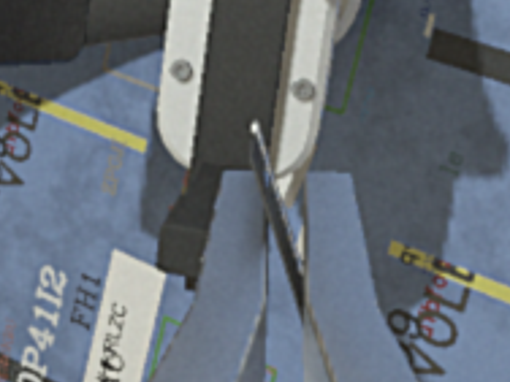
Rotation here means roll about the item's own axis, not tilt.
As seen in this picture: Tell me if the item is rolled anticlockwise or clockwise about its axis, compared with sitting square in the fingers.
anticlockwise
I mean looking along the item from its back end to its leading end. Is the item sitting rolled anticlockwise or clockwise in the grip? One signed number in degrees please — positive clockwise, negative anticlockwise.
-18.0
